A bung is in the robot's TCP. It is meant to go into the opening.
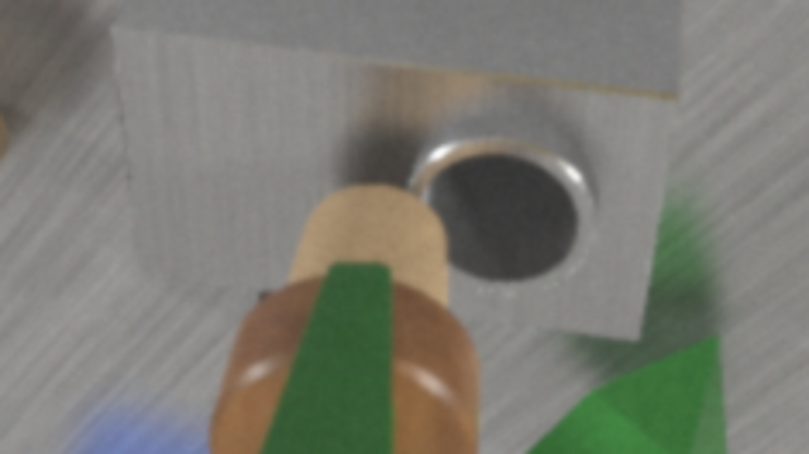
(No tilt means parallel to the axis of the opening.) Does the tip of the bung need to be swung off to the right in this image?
Yes.
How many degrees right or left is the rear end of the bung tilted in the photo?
6° right.
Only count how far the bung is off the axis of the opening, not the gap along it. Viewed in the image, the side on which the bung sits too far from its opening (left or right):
Left
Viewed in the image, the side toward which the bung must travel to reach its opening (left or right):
Right
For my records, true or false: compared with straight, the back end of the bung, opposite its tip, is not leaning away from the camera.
True
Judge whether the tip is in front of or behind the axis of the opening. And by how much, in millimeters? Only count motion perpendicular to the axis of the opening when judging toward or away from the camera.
behind, 9.0 mm
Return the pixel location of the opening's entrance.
(499, 220)
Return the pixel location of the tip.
(375, 244)
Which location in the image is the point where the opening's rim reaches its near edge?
(519, 156)
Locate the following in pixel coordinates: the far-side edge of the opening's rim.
(480, 279)
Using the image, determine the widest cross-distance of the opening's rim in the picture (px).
160 px
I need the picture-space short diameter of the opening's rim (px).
128 px
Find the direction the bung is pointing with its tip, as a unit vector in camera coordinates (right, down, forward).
[0.02, -0.53, 0.85]
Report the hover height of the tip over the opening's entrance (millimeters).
2.4 mm
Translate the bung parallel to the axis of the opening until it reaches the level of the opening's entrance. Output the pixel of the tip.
(378, 235)
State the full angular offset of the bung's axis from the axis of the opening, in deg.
7 degrees
